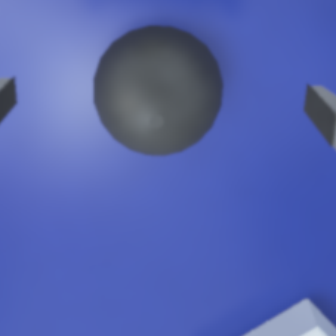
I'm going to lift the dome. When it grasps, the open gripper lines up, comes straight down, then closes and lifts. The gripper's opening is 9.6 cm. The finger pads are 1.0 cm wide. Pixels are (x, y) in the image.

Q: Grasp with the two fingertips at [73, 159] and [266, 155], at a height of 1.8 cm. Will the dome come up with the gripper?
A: No
